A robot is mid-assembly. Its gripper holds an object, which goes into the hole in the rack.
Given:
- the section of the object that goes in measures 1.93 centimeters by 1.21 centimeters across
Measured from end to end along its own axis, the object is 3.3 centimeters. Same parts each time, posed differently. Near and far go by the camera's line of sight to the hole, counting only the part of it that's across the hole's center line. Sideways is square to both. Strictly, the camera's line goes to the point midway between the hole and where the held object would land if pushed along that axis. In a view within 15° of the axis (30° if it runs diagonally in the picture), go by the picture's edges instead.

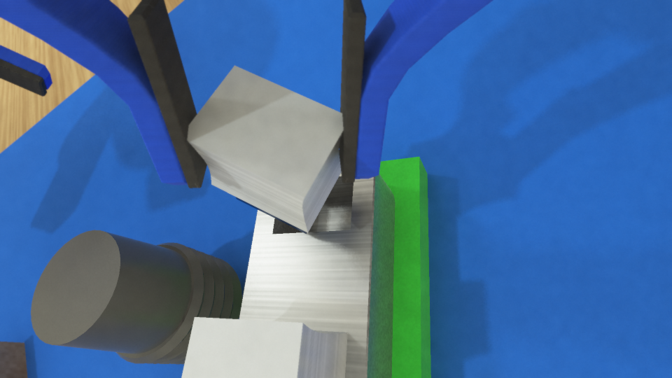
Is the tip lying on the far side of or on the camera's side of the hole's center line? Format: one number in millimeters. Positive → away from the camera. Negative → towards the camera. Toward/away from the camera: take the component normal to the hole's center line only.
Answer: 5
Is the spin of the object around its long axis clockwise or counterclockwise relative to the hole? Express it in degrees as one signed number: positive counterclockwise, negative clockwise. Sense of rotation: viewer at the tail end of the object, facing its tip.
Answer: -22
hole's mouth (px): [312, 204]
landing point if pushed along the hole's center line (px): [293, 203]

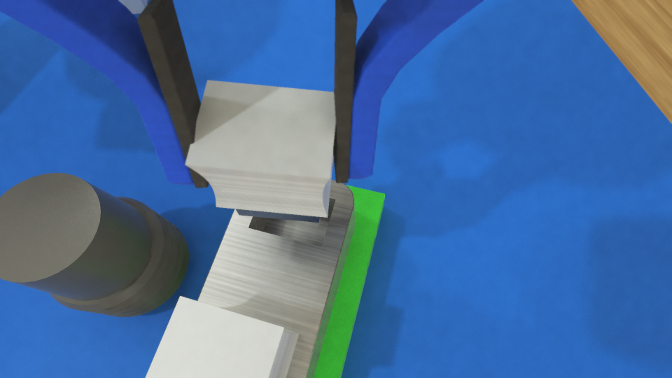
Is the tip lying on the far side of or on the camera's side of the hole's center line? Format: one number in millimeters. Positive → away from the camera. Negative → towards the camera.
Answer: -1
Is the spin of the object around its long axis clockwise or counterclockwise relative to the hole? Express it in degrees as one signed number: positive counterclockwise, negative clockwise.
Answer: 11
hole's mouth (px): [292, 213]
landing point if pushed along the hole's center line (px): [292, 216]

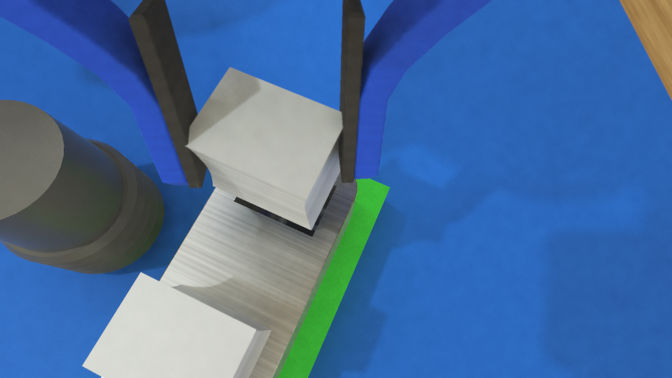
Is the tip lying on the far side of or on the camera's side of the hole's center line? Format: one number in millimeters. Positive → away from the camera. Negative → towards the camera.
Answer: 0
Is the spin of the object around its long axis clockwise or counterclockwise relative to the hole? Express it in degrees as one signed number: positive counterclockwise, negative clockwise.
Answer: 0
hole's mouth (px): [285, 193]
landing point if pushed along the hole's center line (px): [285, 193]

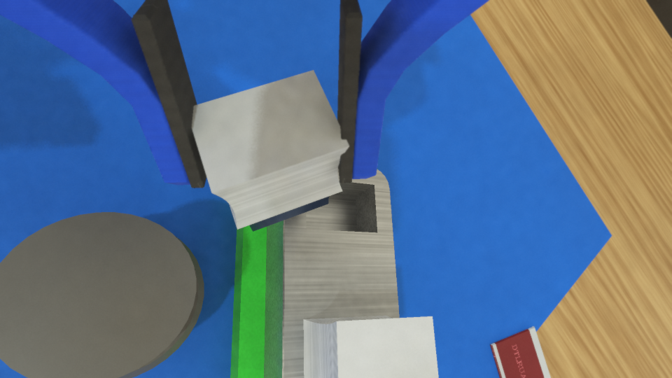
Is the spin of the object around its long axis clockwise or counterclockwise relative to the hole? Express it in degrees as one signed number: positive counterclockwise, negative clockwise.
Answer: 19
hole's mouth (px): [342, 205]
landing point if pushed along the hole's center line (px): [277, 202]

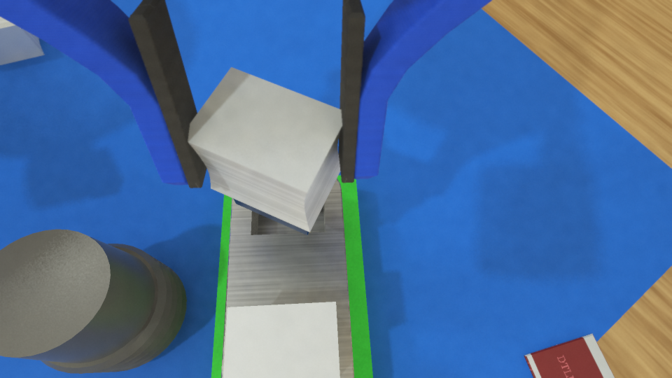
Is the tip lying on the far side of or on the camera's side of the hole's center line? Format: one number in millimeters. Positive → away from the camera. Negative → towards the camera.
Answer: -4
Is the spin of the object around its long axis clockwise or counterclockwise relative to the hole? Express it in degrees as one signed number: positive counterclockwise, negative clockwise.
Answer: -27
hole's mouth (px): [288, 210]
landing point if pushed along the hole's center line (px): [288, 224]

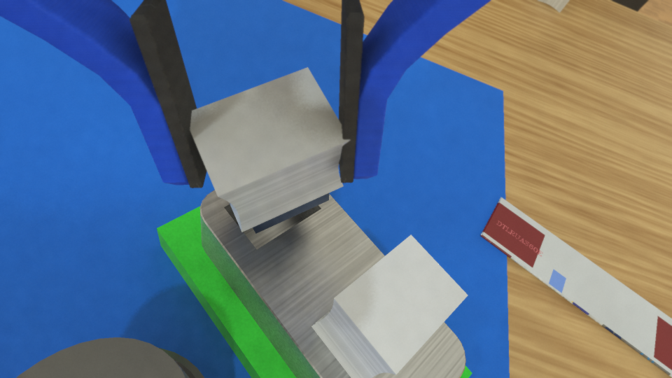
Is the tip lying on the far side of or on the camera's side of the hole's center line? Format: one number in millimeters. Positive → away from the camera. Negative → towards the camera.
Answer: -1
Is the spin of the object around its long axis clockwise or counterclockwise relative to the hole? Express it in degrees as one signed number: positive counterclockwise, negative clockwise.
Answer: -13
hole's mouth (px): [274, 208]
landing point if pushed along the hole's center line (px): [278, 212]

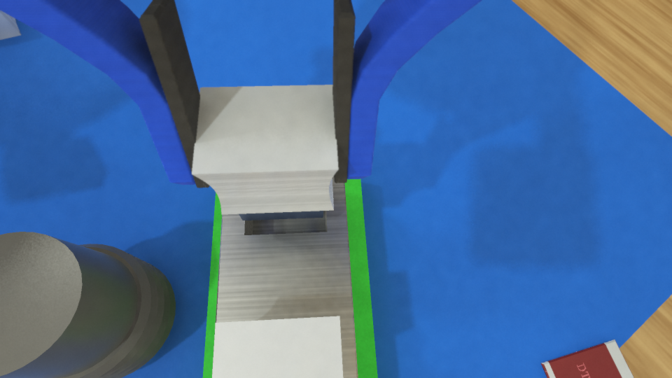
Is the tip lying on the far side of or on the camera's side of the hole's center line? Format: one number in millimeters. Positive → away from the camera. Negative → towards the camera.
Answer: 0
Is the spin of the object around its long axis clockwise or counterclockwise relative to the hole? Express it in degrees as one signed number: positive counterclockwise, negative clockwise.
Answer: 0
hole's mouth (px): [285, 207]
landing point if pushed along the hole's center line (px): [285, 207]

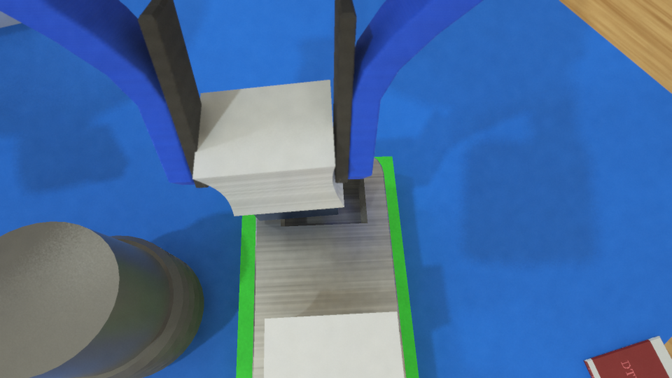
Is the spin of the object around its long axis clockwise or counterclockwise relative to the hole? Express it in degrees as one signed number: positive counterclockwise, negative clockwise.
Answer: 0
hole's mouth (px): [323, 197]
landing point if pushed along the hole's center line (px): [299, 198]
